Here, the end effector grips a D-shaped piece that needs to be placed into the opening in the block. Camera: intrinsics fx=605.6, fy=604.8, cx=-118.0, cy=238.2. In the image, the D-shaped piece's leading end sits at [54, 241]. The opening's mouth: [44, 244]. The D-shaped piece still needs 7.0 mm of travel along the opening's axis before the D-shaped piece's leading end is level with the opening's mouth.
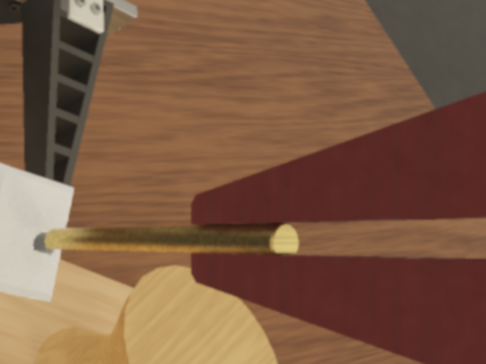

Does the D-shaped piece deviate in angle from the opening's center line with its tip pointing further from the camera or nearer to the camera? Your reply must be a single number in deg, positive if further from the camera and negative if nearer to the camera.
+1
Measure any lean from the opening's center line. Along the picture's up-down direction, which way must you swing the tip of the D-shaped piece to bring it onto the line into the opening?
Upward
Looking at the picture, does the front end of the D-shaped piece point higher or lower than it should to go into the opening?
lower
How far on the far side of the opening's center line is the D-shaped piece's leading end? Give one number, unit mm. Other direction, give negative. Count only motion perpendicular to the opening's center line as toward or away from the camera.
-2
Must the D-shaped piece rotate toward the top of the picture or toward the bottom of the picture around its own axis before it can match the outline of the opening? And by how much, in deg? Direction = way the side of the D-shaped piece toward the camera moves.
13° up
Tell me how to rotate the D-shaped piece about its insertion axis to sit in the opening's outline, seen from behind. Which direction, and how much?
Clockwise, 13 degrees
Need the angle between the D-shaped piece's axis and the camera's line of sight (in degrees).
38
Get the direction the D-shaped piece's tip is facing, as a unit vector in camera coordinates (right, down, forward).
[-0.38, 0.00, 0.93]
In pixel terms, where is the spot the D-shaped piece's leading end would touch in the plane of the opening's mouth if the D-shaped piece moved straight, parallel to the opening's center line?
[40, 240]
